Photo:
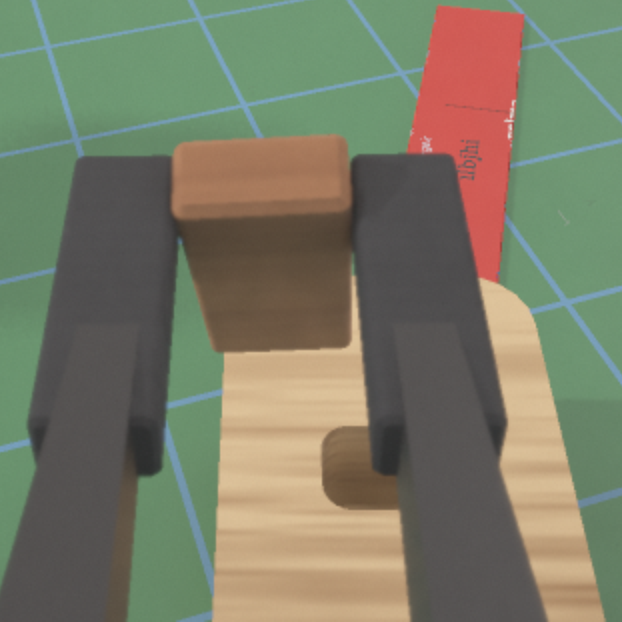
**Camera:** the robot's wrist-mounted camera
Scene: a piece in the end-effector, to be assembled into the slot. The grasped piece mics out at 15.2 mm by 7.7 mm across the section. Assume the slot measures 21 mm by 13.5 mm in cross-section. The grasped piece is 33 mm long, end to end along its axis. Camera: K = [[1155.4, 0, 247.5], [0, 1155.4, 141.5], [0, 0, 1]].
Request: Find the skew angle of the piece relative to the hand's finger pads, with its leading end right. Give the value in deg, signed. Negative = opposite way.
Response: +4
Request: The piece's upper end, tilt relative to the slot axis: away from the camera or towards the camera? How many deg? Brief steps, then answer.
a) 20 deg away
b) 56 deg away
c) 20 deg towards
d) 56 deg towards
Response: Leading end at [280, 320]
30 mm back along its center line: [262, 188]
If it were straight, that would be at [278, 101]
The difference has a component of 72.0 px towards the camera
At about 6.97 px/mm, that's 72.0 / 6.97 = 10.3 mm
Its upper end leans asin(10.3 / 30) = 20° that way, so its leading end points away from the camera
Answer: c
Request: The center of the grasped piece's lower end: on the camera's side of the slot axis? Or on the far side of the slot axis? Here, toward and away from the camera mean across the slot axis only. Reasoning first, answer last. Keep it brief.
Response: Leading end at [280, 320], slot at [399, 466]
Gap along the axis ≈ 37.5 mm
Pushed straight in, it lands at [283, 518]
Its miss has a component of 59.7 px towards the camera
Scale that way ≈ 6.49 px/mm
Offset = 59.7 / 6.49 = 9.2 mm
Answer: camera's side
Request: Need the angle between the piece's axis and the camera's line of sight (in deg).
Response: 23 deg
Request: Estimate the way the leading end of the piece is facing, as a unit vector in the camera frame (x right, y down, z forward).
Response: [0.08, 0.52, 0.85]
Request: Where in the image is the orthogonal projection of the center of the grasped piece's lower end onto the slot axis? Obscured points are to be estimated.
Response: [417, 268]
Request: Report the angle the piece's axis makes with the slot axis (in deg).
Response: 20 deg
